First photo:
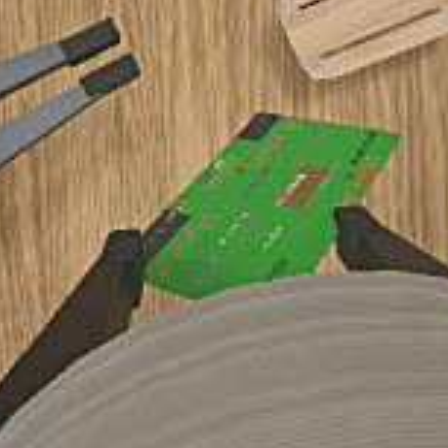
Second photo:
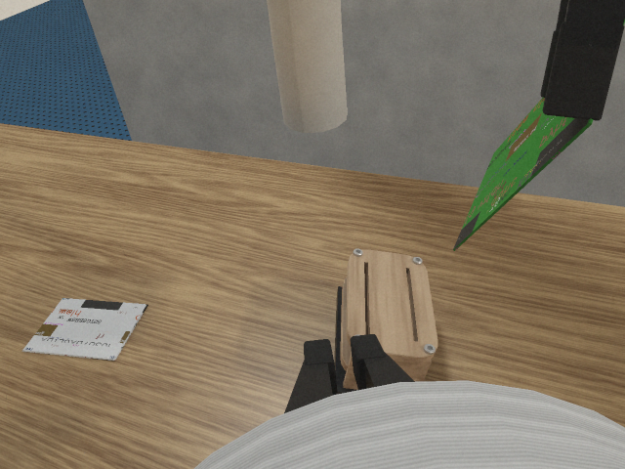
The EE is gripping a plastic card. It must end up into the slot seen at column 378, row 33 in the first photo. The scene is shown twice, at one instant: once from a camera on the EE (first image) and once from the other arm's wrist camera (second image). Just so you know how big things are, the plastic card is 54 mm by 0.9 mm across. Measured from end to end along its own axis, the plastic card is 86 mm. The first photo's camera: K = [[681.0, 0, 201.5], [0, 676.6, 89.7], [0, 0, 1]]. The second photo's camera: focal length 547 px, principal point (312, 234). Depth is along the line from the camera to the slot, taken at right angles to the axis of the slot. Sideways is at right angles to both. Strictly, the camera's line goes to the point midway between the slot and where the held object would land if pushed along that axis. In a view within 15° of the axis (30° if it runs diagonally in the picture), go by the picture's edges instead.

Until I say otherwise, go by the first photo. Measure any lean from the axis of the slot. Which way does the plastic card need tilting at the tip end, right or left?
Left
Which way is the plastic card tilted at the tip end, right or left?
Right
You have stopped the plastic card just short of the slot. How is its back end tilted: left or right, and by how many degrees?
Left, 20.6°
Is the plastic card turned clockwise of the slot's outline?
Yes.
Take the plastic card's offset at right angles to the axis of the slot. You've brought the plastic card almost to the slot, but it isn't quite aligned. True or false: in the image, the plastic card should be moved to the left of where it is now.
False
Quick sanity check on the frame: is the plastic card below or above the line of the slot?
Below
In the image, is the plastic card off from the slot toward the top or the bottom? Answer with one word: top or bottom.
bottom
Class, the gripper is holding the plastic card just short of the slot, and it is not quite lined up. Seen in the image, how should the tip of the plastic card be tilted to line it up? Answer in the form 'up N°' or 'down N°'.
down 16.1°
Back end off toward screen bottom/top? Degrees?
Toward screen bottom, 16.1°
